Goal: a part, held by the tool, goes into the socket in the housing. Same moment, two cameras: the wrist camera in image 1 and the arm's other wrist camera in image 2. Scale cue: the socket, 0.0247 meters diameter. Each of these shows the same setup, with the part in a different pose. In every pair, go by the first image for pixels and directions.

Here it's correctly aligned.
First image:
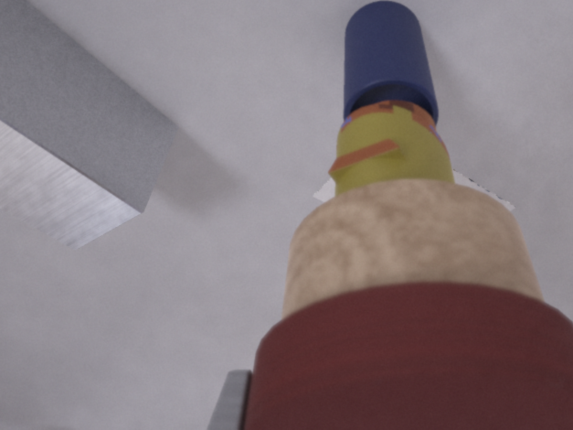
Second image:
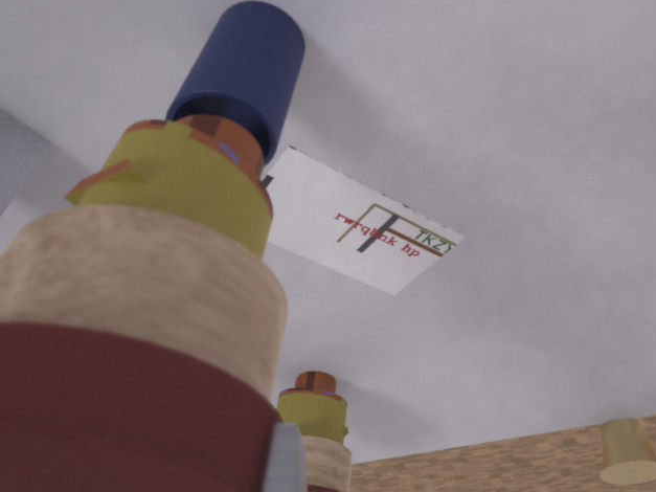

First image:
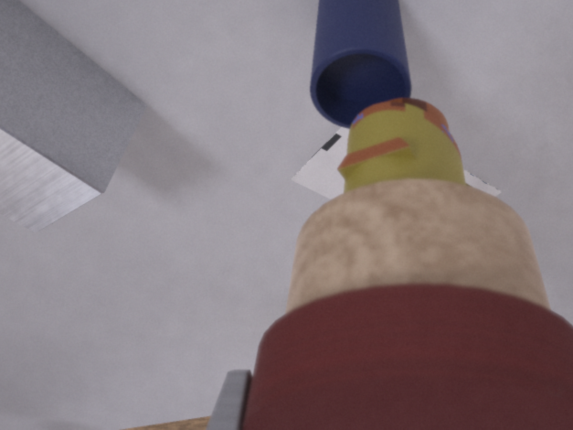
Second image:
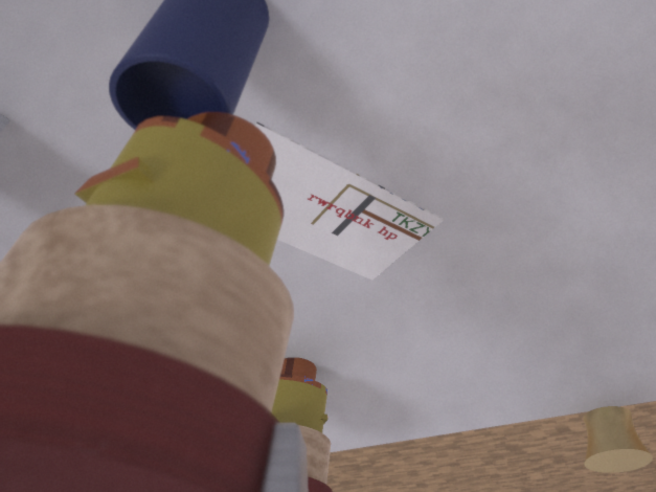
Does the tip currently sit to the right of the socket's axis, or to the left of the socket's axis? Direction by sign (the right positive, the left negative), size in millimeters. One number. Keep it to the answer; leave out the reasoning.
+11.3
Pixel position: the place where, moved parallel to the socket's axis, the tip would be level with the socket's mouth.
[403, 120]

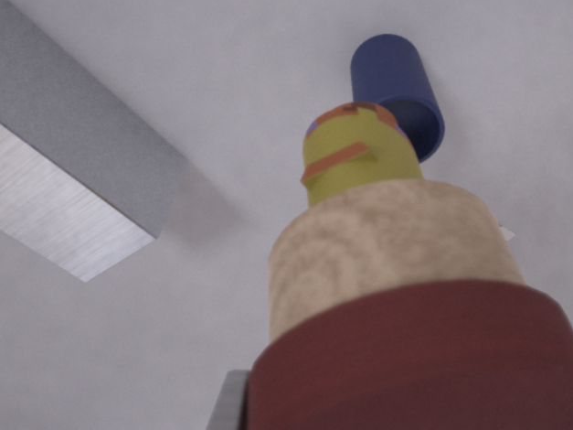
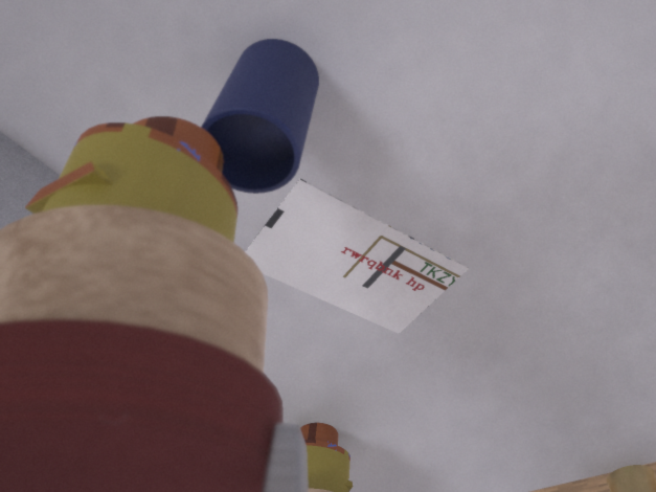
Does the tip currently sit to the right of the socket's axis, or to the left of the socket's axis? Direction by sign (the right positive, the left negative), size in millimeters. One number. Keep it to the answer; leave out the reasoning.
-13.3
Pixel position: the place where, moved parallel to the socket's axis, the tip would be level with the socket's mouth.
[353, 112]

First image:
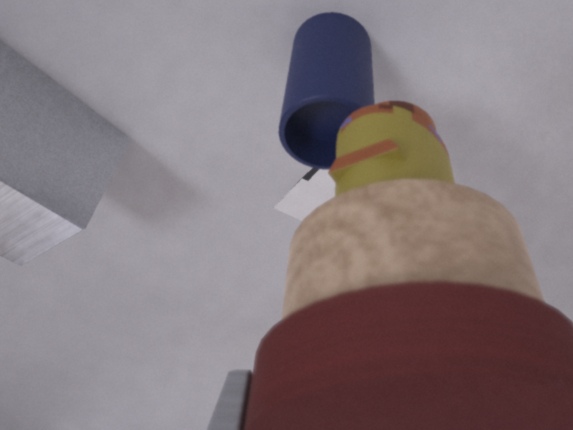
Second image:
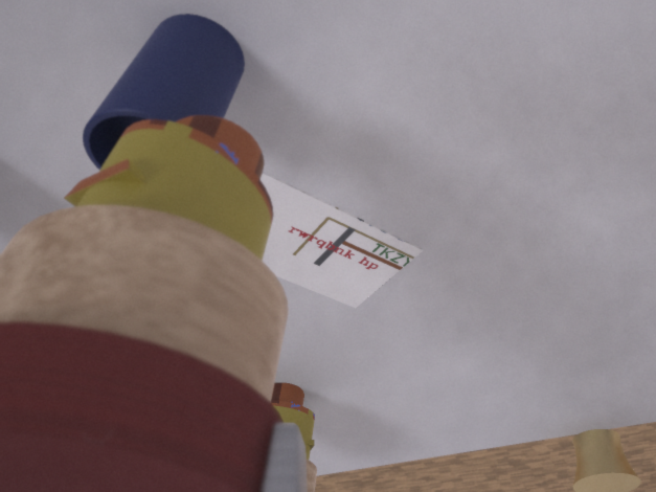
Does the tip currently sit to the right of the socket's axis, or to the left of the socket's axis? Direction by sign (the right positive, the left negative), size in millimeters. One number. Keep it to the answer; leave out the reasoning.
+18.4
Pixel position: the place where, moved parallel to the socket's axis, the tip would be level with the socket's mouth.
[392, 133]

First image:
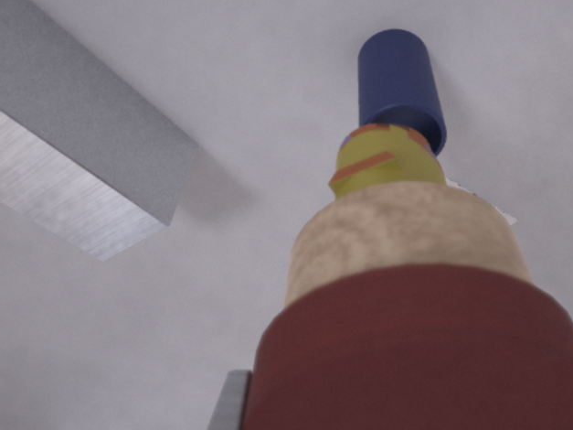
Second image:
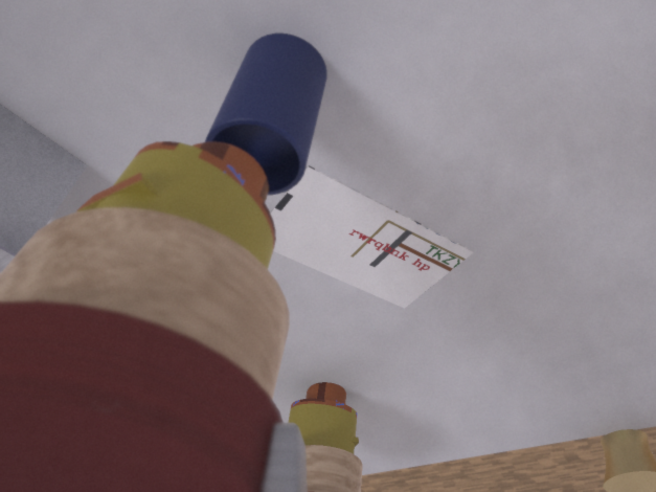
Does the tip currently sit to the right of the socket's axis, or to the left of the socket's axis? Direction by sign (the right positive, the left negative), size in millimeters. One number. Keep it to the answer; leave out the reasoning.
-4.6
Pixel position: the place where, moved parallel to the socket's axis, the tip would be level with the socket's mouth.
[387, 131]
